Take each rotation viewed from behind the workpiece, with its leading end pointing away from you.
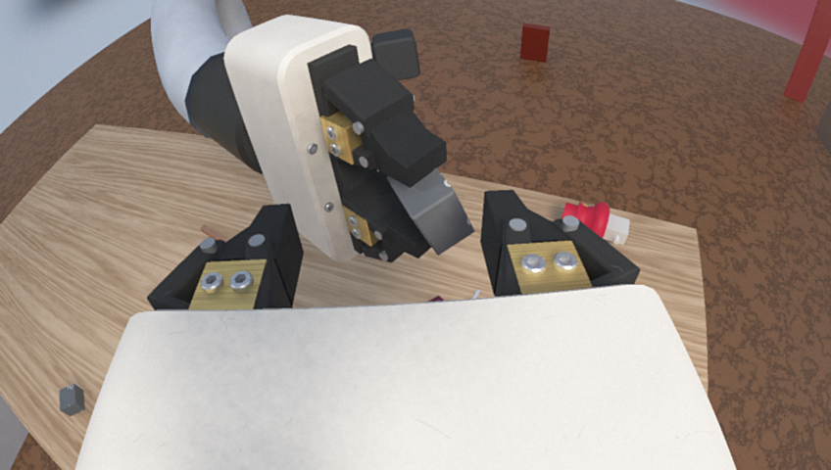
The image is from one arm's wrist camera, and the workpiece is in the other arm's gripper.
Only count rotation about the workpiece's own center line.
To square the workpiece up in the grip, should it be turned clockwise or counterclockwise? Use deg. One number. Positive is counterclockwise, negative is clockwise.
20

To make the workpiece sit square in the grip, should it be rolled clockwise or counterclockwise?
Counterclockwise
